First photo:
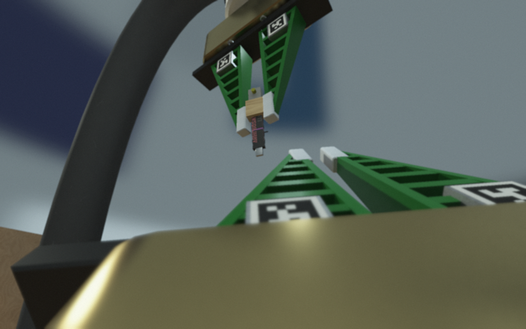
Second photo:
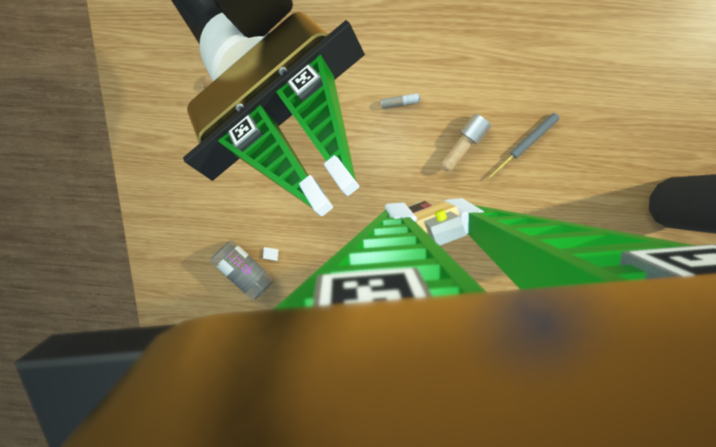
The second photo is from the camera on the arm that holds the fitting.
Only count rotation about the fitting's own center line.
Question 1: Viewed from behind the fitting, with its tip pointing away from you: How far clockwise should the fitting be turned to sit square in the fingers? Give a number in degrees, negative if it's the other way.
18
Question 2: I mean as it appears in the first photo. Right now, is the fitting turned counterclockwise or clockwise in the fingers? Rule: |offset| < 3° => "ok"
Clockwise
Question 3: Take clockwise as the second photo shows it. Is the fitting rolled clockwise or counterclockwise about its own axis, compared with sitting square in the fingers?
Counterclockwise
